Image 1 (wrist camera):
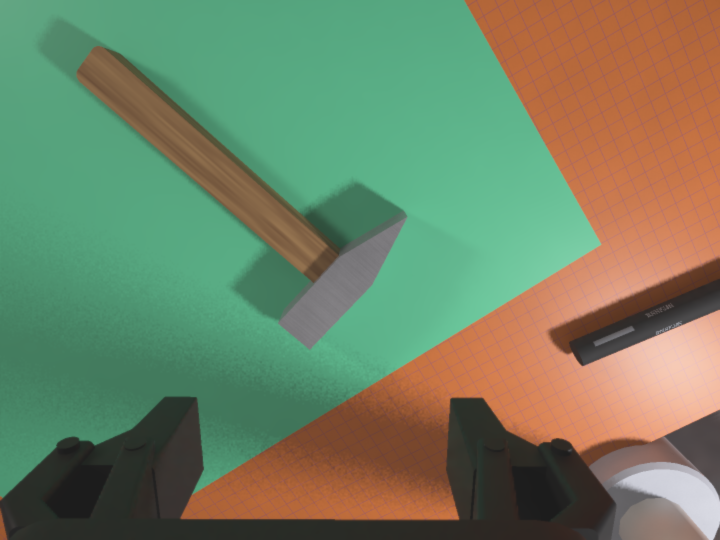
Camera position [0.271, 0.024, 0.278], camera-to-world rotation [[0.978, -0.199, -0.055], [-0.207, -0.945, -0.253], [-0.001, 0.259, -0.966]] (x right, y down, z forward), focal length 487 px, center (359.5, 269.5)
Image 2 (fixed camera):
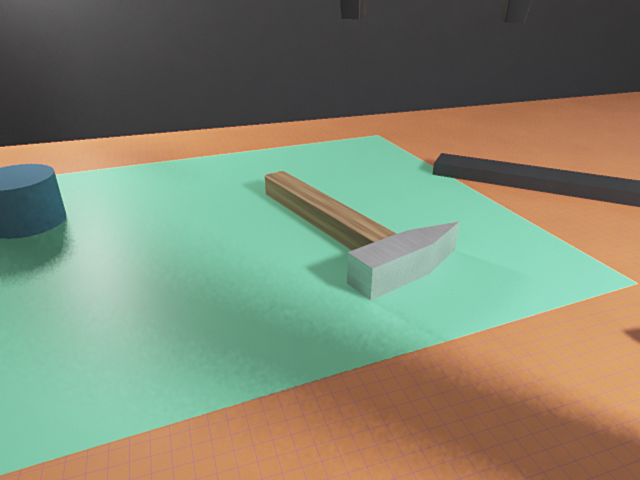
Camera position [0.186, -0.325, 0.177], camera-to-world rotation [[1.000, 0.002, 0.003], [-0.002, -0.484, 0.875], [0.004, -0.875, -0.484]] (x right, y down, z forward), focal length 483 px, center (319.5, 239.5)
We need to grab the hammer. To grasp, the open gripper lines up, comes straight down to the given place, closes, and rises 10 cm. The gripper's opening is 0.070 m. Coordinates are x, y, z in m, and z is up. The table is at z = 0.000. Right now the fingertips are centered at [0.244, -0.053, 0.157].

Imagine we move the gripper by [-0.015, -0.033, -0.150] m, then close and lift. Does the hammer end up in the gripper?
No.
